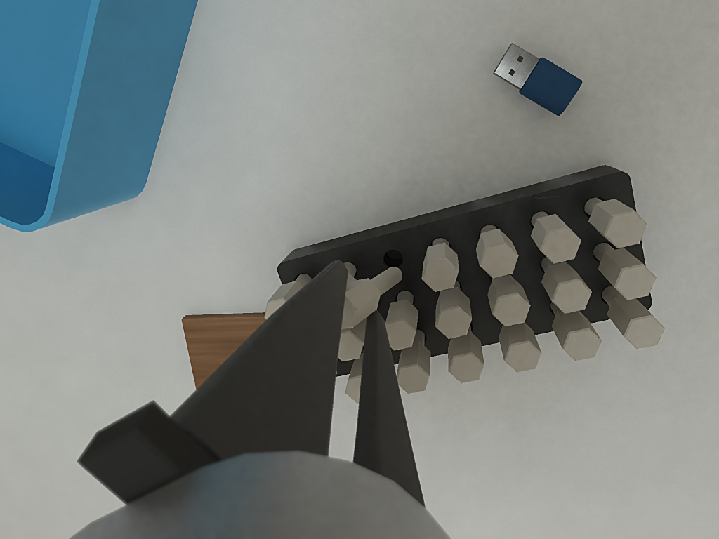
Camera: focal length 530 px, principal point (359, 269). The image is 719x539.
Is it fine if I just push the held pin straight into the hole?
Not yet. Tilt the held pin's back end 17 deg right, pivoting on its tip. Move the held pin 2.3 mm left and 2.4 mm closer to the camera. Then slide it straight in.
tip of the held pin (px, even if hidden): (394, 274)
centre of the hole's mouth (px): (392, 259)
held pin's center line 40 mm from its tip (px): (348, 305)
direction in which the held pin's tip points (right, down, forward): [0.42, -0.24, 0.88]
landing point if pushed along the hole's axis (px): (396, 266)
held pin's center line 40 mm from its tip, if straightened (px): (383, 315)
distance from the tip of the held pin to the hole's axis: 3.3 mm
